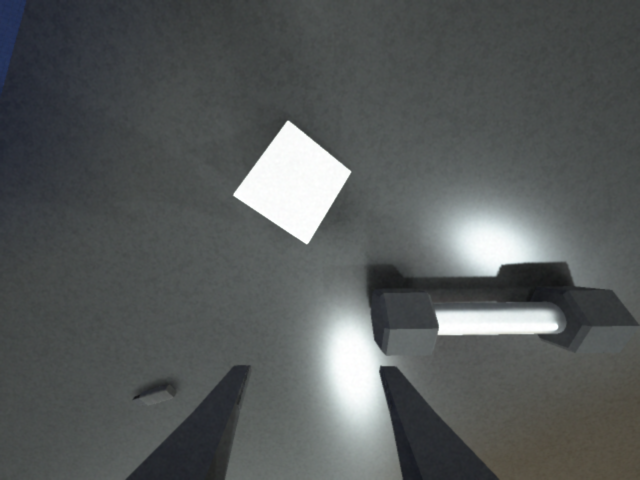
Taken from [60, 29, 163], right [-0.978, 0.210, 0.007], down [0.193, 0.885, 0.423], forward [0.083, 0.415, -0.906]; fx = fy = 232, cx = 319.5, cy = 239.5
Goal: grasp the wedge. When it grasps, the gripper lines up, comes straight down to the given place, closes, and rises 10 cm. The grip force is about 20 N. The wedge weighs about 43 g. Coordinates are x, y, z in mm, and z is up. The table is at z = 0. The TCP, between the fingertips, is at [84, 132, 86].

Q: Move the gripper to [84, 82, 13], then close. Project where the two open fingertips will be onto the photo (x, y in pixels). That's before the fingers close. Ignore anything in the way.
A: [254, 221] and [346, 222]

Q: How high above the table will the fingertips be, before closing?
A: 13 mm

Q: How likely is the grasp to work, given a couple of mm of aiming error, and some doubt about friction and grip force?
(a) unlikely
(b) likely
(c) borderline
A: a

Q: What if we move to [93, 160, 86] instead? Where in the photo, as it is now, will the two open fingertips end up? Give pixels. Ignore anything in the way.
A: [252, 403] and [368, 404]

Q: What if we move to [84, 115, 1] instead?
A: [272, 255] and [351, 255]

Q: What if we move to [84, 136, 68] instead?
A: [262, 342] and [372, 343]
